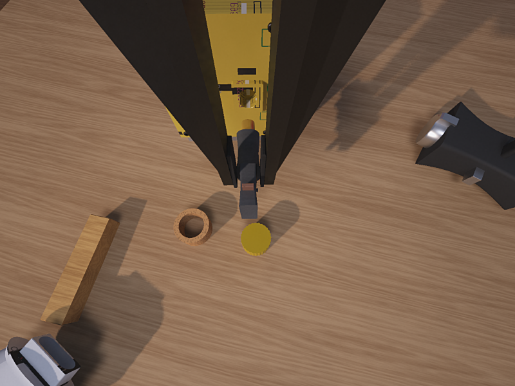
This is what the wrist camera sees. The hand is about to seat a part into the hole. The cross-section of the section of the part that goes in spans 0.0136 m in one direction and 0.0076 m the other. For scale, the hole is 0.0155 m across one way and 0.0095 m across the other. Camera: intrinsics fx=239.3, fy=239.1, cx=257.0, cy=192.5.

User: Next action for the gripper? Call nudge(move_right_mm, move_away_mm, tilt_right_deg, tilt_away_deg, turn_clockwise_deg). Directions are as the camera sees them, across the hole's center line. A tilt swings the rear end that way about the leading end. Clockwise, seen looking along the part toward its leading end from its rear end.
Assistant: nudge(0.0, 0.0, 0, 0, 0)
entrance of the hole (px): (247, 99)
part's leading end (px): (248, 126)
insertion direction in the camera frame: [-0.02, -0.94, 0.34]
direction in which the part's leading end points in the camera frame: [-0.02, -0.94, 0.34]
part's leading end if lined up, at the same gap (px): (248, 126)
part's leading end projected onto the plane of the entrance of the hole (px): (247, 99)
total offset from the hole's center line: 0 mm
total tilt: 0°
